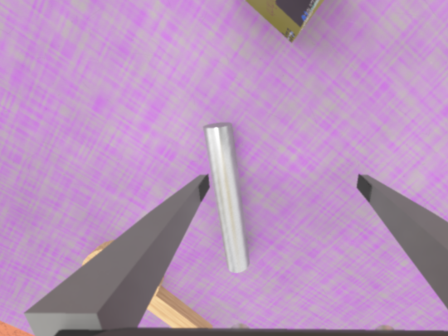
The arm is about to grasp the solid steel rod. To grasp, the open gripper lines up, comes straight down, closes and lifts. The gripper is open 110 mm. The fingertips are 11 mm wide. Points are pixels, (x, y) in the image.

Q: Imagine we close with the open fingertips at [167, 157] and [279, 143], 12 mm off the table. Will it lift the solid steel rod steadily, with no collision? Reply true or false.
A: false
